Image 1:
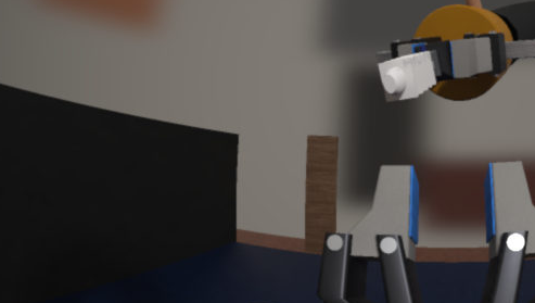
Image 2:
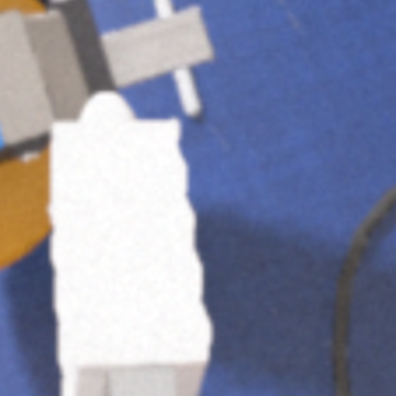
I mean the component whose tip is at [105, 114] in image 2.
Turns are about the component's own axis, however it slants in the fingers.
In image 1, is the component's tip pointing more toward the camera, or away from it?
toward
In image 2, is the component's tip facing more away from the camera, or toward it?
away
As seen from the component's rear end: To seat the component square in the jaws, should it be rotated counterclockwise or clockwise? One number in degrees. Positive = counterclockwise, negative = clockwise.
6
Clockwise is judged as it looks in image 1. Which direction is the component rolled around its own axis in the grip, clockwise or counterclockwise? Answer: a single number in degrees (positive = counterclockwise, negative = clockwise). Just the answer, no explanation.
6
